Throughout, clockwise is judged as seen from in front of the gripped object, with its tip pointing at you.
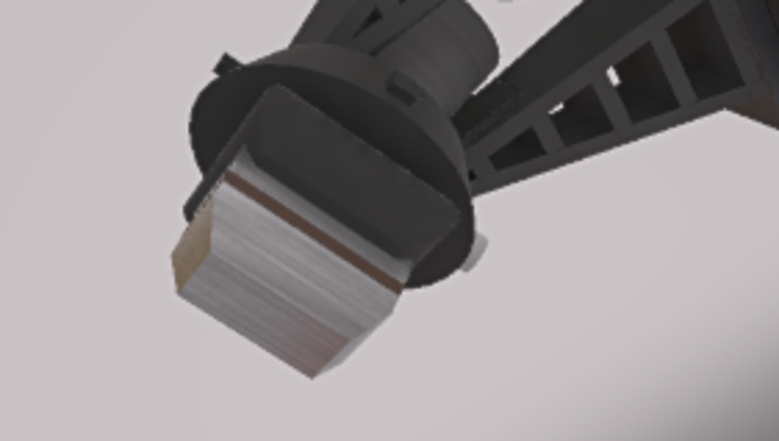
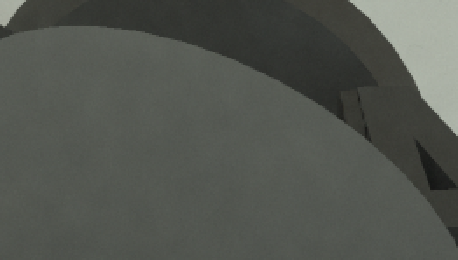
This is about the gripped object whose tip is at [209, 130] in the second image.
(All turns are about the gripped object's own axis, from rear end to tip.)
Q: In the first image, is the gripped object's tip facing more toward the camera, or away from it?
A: toward
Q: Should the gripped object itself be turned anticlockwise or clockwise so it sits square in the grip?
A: clockwise
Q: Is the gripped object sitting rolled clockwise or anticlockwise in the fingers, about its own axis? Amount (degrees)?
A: 30.2 degrees anticlockwise
